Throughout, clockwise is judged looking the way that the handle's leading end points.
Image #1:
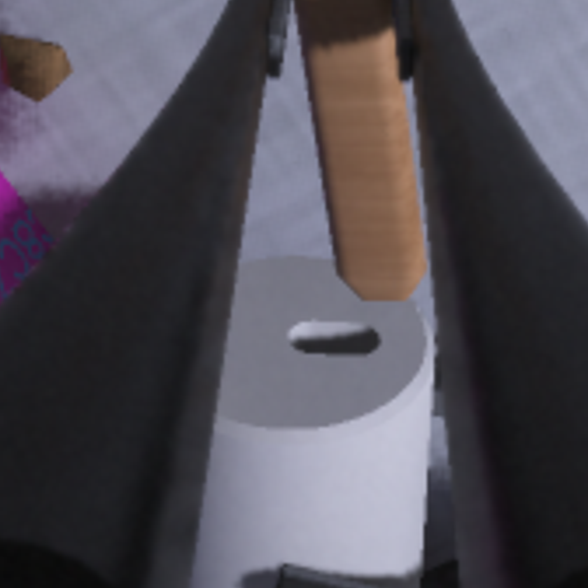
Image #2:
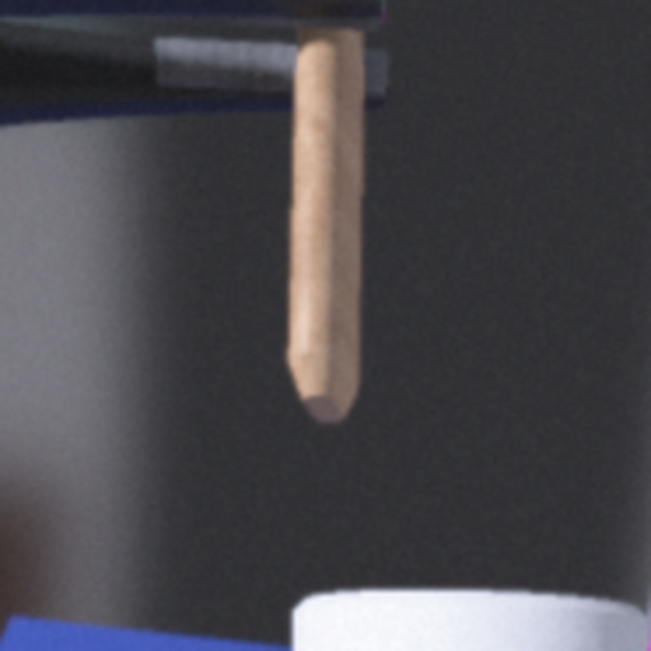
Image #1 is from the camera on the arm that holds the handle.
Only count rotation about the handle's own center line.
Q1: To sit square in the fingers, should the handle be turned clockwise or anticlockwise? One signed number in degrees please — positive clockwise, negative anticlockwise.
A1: -12
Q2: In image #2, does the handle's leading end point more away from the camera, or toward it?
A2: toward
